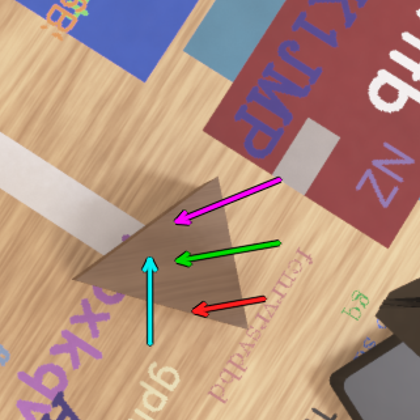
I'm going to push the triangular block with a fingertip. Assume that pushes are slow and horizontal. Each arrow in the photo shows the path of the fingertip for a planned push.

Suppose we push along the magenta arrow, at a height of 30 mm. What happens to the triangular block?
It slides, and turns counterclockwise by about 35° (seen from above).
